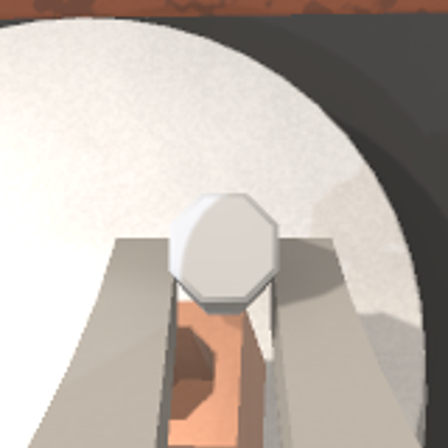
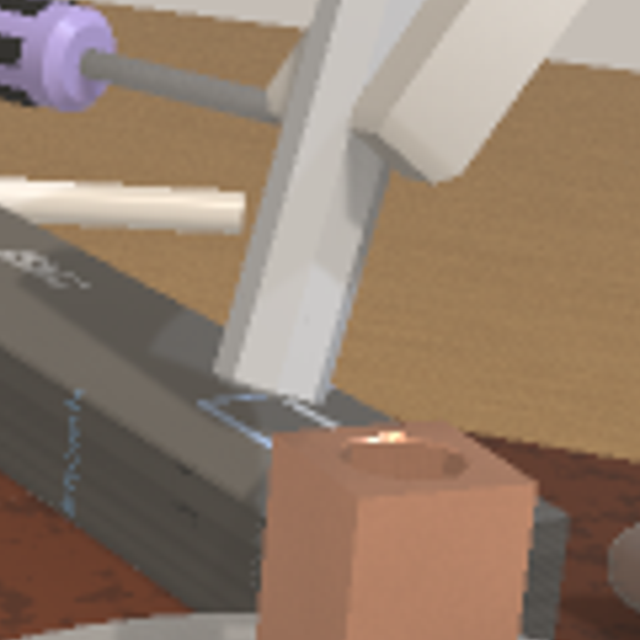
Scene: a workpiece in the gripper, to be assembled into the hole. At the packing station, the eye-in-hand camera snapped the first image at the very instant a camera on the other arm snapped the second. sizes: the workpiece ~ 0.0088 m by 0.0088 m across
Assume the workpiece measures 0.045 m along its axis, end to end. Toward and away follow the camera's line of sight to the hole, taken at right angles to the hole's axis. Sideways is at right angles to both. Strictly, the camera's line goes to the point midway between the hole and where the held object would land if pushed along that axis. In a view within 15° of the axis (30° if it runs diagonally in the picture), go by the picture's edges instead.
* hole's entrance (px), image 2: [403, 457]
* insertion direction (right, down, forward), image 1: [0.12, 0.47, 0.87]
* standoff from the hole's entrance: 0.42 cm
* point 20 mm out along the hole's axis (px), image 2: [427, 219]

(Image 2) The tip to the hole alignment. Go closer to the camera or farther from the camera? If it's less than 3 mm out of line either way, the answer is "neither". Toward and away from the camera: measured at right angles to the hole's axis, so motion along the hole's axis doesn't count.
neither
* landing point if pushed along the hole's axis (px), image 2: [263, 440]
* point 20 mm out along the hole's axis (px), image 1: [135, 314]
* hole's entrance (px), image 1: [167, 371]
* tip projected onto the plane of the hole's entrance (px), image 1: [228, 286]
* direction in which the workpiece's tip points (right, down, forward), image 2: [-0.27, 0.95, 0.13]
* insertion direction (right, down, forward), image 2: [-0.06, 0.93, 0.36]
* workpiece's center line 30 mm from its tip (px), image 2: [369, 34]
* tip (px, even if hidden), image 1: [224, 273]

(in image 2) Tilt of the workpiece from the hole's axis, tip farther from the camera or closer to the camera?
closer

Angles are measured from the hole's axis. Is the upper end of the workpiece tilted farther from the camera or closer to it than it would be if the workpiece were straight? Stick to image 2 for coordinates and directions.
farther

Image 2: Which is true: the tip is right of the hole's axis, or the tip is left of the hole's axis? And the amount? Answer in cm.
left, 1.15 cm

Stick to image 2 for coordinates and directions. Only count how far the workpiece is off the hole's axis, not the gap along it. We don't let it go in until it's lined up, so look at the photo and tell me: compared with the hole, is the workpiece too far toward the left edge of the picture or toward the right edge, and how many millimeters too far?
Toward the left edge, 11.5 mm
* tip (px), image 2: [267, 392]

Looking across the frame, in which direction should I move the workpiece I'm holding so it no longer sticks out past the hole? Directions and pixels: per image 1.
To the left.

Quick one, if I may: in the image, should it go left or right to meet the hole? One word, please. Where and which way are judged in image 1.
left
